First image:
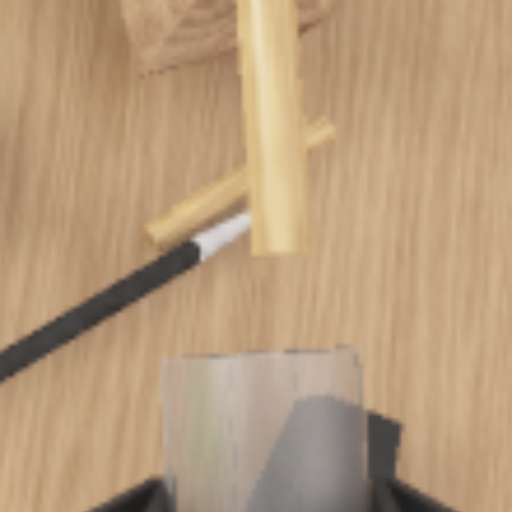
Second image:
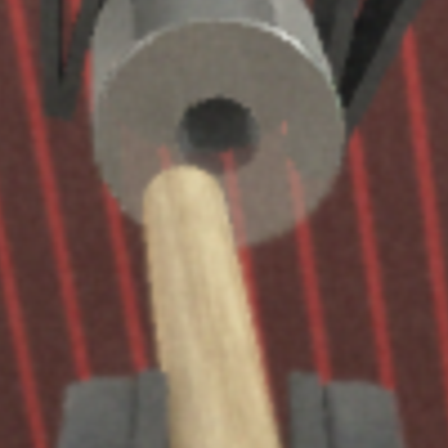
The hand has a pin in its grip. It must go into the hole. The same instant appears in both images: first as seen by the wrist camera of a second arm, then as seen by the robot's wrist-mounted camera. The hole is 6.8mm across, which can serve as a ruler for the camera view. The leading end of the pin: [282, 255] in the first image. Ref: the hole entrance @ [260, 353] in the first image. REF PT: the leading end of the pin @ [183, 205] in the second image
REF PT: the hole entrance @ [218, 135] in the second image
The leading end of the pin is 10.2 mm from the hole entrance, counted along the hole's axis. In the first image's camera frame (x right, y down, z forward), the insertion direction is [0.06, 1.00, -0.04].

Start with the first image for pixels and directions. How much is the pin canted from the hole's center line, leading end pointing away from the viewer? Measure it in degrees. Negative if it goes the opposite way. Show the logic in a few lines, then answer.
Leading end at [282, 255]
20 mm back along its center line: [270, 64]
If it were straight, that would be at [271, 66]
The difference has a component of 1.9 px toward the viewer
At about 2.18 px/mm, that's 1.9 / 2.18 = 0.9 mm
Its tail end leans asin(0.9 / 20) = 3° that way, so its leading end points away from the viewer
So: 3
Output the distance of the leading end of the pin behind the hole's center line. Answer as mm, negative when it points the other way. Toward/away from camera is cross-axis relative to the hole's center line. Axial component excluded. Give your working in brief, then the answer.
The first image: leading end at [282, 255], hole at [260, 353]
The second image: leading end at [183, 205], hole at [218, 135]
Let g be the gap along the axis, d the offset away from the first image's camera, and s the offset to the right in the first image
s ≈ 2.9 mm
In the first image it looks 10.2 mm out along the axis: 1.0 g - 0.02 d = 10.2
In the second image it looks 4.8 mm out along the axis: 0.39 g + 0.86 d - 0.34 s = 4.8
Solving: g = 10.2 mm, d = 2.1 mm
So: 2.1
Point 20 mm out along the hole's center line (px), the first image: [248, 160]
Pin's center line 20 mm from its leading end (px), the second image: [202, 319]
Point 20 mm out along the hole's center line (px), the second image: [236, 243]
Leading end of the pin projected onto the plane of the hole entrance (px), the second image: [177, 153]
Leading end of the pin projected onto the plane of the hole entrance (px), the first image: [288, 352]
